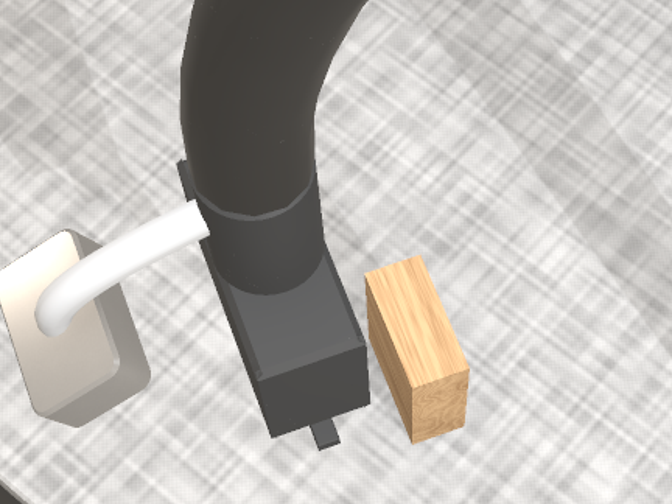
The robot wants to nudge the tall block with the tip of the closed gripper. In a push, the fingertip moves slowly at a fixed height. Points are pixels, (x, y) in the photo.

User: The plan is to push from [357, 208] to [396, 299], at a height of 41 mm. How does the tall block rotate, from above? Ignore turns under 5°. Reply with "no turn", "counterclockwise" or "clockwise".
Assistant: no turn

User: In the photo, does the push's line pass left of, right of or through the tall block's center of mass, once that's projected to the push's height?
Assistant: Through it

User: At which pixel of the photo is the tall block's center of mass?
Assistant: [416, 352]

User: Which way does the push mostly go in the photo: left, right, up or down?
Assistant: down
